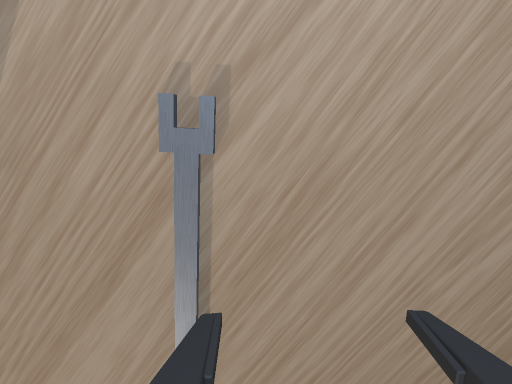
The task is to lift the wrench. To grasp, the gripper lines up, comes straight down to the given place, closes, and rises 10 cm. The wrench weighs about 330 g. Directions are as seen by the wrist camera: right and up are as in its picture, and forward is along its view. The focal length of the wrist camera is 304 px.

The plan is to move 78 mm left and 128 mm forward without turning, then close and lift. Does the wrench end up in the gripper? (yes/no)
yes

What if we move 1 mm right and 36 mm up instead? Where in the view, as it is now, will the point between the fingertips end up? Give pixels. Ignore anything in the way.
(318, 216)

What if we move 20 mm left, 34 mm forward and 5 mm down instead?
(258, 298)

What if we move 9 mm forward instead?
(310, 307)

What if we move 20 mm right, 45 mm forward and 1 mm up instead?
(337, 278)
